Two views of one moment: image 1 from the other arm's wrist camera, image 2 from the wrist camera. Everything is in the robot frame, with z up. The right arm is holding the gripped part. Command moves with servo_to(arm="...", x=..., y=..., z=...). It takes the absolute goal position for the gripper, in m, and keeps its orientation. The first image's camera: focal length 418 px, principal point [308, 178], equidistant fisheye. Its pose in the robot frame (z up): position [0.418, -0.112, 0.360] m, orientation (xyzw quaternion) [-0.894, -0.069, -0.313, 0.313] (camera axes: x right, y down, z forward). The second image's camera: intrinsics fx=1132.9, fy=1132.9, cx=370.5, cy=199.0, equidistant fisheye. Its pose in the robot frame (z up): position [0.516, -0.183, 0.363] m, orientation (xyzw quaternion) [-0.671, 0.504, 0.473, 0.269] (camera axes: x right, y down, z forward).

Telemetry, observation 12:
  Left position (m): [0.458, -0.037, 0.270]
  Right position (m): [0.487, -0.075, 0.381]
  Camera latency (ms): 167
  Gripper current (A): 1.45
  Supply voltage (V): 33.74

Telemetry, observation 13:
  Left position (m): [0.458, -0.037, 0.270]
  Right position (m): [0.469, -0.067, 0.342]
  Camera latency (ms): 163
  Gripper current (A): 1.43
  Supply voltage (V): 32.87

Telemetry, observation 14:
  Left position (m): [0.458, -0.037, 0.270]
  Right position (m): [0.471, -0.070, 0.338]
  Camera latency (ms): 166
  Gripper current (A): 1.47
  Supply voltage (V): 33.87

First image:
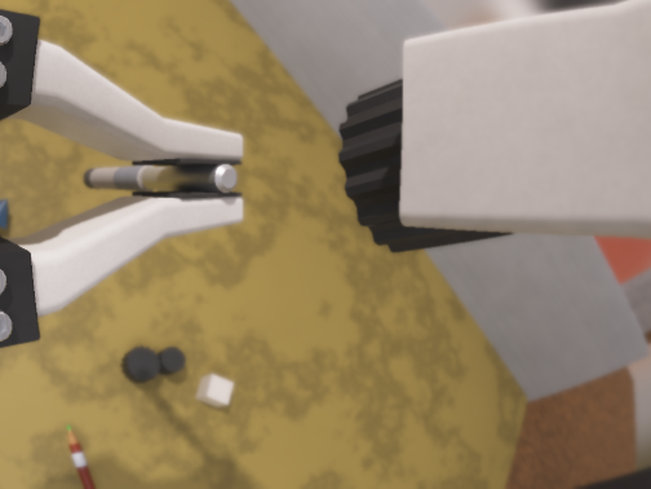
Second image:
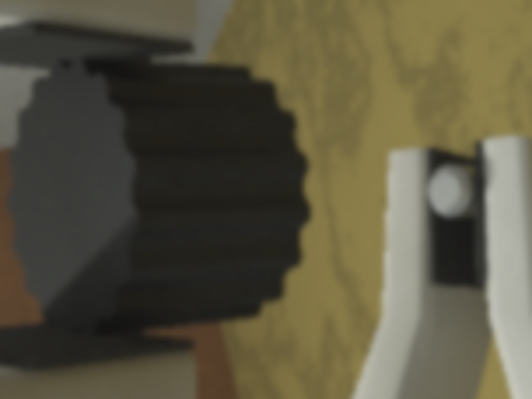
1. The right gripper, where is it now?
[0.471, -0.070, 0.338]

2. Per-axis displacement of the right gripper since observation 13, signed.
[0.002, -0.003, -0.004]
